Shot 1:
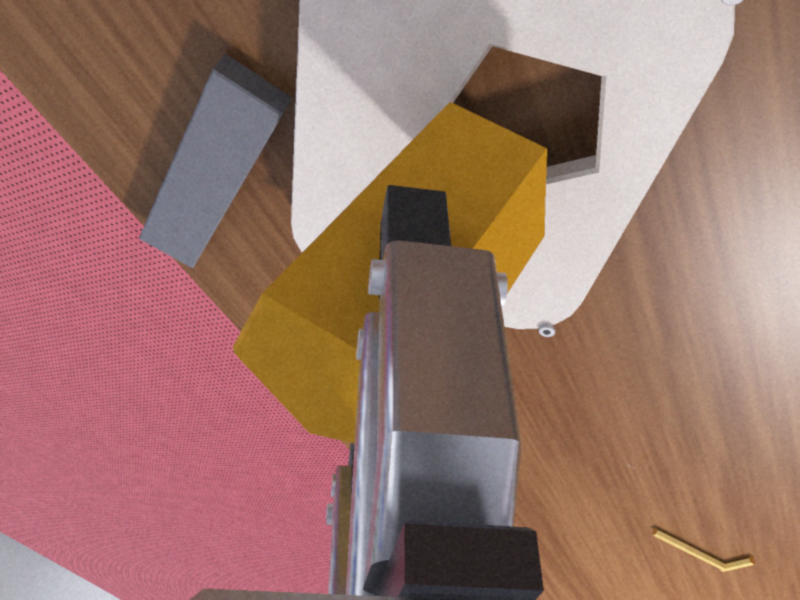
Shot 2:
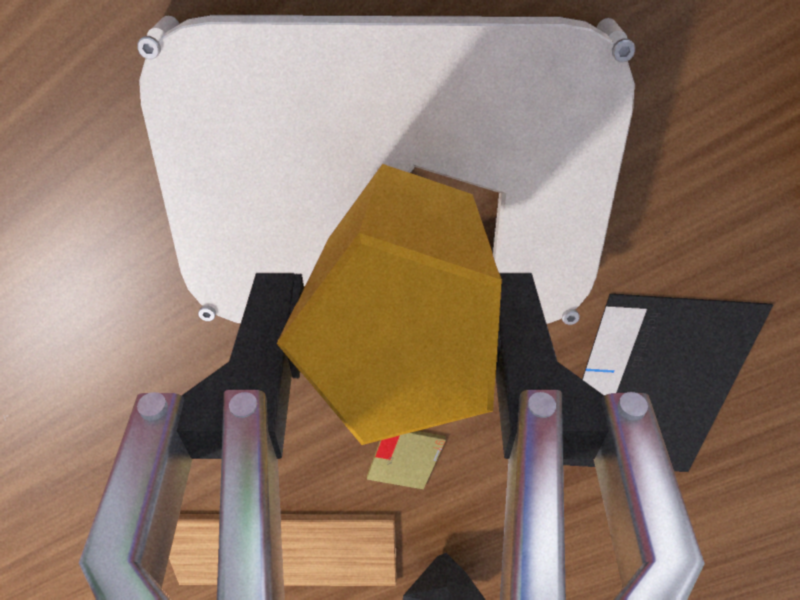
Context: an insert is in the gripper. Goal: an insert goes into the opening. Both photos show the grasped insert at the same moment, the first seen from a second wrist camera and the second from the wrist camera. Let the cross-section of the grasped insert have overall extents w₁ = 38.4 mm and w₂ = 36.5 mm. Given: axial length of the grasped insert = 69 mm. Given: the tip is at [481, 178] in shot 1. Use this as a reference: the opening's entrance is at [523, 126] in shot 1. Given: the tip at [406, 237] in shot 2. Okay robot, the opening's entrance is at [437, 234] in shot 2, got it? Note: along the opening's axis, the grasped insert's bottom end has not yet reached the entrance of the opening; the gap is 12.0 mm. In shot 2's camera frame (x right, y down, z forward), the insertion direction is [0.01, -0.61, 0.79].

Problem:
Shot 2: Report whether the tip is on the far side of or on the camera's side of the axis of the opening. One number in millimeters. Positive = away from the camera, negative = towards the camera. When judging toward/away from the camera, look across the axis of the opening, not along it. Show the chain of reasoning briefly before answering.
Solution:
Shot 2: tip at [406, 237], opening at [437, 234]
Shot 1: tip at [481, 178], opening at [523, 126]
Let g be the gap along the axis, d the offset away from shot 2's camera, and s the offset to the right in shot 2
s ≈ -8.1 mm
In shot 2 it looks 0.5 mm out along the axis: 0.53 g + 0.85 d + 0.03 s = 0.5
In shot 1 it looks -7.3 mm across the axis (right is positive): 1.0 d + 0.09 s = -7.3
Solving: g = 11.9 mm, d = -6.6 mm
=> -6.6
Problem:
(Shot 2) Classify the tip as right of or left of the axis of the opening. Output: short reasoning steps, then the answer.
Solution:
Tip at [406, 237], opening at [437, 234]
Gap along the axis ≈ 12.0 mm
Pushed straight in, it lands at [407, 214]
Its miss has a component of 29.6 px left
Scale that way ≈ 3.64 px/mm
Offset = 29.6 / 3.64 = 8.1 mm
=> Left
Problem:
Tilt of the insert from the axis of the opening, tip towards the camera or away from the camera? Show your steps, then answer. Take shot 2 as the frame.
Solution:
If it were straight, the insert would be seen about 32° from end-on
It's seen about 15° from end-on
Its back end leans 32 - 15 = 17° towards the camera, so its tip points away from the camera
=> Away
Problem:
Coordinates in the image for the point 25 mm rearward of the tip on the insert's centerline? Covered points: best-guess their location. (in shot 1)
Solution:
[431, 240]
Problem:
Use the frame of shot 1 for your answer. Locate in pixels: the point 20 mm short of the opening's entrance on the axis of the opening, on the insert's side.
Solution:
[513, 179]
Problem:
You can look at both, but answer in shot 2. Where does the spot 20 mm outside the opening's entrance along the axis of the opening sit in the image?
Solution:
[439, 276]
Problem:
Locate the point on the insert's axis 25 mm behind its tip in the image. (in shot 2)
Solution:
[404, 267]
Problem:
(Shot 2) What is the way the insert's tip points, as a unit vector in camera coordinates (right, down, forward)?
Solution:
[0.03, -0.35, 0.94]
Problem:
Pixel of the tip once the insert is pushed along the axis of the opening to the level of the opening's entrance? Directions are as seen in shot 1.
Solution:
[489, 147]
